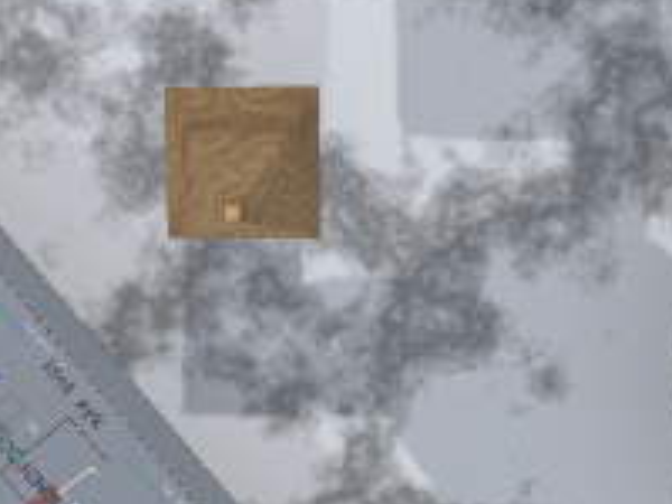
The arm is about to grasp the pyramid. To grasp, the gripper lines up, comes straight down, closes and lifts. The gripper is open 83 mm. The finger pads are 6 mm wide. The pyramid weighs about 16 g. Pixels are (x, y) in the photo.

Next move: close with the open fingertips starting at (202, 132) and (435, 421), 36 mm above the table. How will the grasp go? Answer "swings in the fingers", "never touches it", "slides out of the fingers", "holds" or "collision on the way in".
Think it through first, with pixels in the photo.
Way in: clear.
The fingers overlap it by 15 mm from their tips.
They meet a corner or a slope.
That's too steep for friction to hold.
Answer: slides out of the fingers
